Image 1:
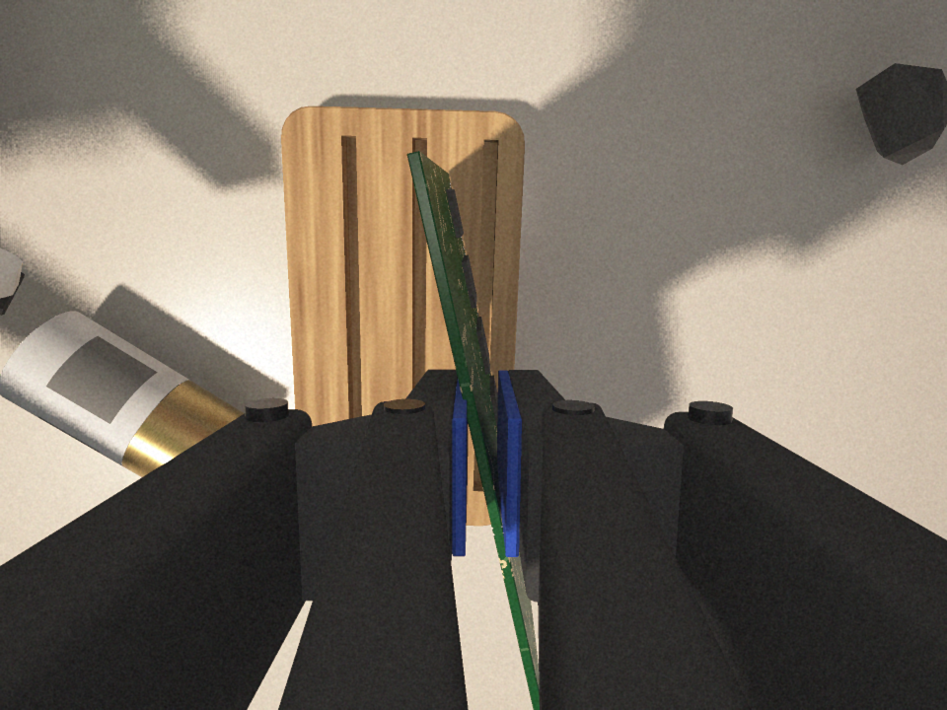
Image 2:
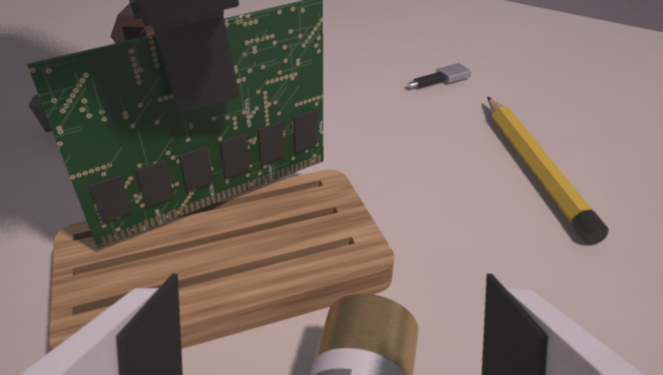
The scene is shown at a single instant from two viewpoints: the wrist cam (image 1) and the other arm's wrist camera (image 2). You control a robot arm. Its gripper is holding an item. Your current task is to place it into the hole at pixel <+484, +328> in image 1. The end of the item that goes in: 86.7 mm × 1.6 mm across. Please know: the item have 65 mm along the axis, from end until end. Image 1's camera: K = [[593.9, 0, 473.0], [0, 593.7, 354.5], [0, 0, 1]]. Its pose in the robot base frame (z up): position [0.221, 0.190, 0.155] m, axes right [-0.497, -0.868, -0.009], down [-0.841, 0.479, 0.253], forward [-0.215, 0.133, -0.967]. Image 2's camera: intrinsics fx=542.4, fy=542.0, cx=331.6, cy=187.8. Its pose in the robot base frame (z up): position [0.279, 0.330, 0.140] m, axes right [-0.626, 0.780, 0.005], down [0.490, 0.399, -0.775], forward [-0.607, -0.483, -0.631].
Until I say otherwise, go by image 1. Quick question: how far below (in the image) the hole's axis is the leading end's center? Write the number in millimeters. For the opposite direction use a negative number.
5.8
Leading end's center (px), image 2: [220, 199]
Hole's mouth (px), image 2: [205, 208]
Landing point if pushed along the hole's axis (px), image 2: [221, 205]
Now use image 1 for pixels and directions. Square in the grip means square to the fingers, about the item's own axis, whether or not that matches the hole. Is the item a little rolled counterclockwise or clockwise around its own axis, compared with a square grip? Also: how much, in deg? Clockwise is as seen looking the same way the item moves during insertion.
12° counterclockwise
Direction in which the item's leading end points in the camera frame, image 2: [-0.01, 0.77, 0.64]
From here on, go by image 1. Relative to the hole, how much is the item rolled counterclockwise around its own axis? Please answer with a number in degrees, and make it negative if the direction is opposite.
14
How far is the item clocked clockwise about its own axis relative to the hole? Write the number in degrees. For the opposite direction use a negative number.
-14
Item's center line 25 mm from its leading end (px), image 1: [483, 385]
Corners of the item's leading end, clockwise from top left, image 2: [102, 243], [316, 161], [319, 163], [103, 246]
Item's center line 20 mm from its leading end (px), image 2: [212, 154]
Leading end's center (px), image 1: [483, 354]
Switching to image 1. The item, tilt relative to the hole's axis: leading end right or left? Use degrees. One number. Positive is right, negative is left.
0
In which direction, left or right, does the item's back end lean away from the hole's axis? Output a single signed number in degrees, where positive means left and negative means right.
0
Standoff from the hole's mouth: 2.6 mm
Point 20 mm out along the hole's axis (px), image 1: [485, 348]
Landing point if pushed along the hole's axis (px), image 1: [483, 351]
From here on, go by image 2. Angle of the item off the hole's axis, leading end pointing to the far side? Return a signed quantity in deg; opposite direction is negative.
0
